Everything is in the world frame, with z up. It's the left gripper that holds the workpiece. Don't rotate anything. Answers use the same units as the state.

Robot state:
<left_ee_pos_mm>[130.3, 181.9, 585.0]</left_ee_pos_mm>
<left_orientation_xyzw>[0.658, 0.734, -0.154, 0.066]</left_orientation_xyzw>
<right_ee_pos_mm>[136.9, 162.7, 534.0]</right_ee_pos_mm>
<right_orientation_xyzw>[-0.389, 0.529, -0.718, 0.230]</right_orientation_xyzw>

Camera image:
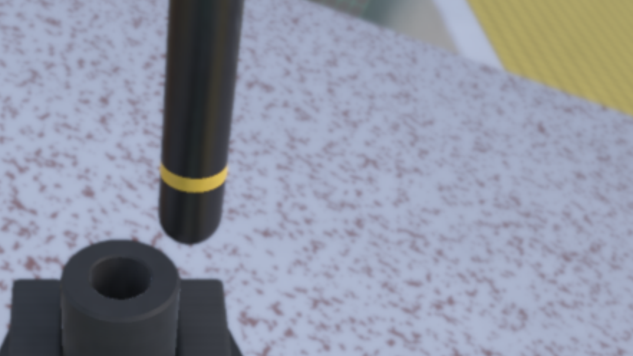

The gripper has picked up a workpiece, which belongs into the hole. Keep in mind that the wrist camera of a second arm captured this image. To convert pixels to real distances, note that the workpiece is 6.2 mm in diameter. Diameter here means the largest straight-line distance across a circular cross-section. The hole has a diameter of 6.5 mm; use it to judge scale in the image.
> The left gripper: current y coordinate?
181.9 mm
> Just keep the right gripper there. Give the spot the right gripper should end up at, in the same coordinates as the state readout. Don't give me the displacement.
[136.9, 162.7, 534.0]
